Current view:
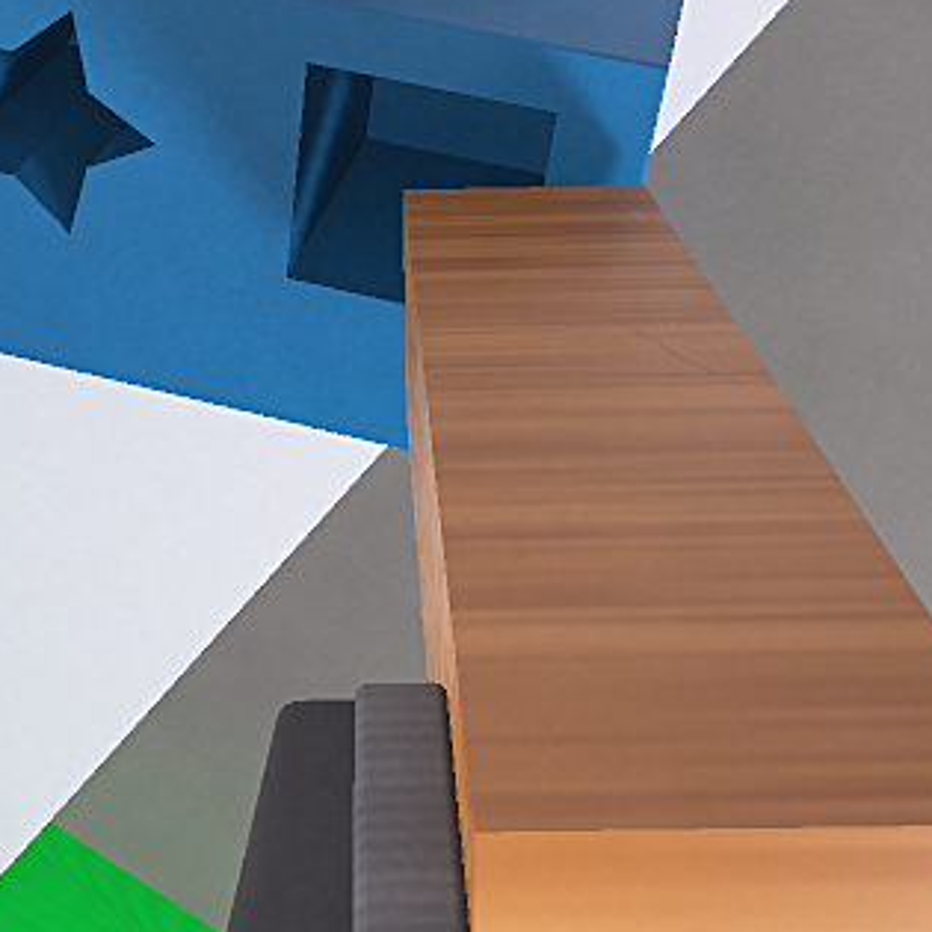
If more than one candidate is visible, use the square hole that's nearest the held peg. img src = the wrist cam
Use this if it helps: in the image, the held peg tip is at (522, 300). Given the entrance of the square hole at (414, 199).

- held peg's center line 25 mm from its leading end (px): (544, 372)
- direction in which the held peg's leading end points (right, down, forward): [0.01, -0.33, 0.94]
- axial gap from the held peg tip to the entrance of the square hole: 9.8 mm
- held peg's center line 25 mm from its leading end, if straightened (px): (488, 409)
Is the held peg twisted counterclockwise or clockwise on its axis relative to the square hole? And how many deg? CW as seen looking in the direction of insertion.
counterclockwise, 9°
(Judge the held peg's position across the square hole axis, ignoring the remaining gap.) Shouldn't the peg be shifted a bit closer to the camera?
Yes
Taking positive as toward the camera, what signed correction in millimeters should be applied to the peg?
+2.6 mm
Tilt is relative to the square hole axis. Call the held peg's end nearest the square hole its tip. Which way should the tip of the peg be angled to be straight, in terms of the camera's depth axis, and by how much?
Toward the camera, 16°
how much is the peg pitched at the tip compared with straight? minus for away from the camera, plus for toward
-16°
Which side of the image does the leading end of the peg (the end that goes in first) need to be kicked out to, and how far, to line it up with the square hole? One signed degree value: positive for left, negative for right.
-10°
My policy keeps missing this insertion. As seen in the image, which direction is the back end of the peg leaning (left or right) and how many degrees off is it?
Right, 10 degrees
